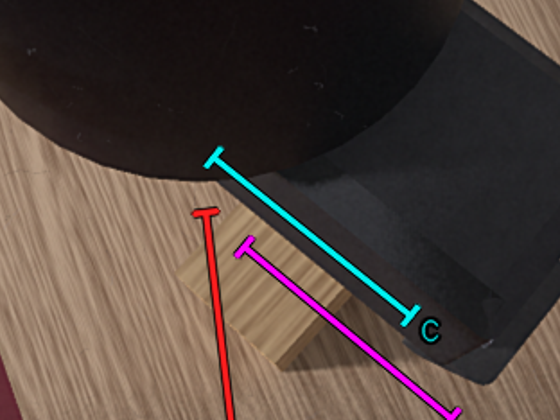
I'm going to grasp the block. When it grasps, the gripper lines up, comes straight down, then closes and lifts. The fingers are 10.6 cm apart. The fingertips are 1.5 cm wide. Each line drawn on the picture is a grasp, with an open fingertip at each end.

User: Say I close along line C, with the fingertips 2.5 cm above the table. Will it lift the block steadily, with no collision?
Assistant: Yes
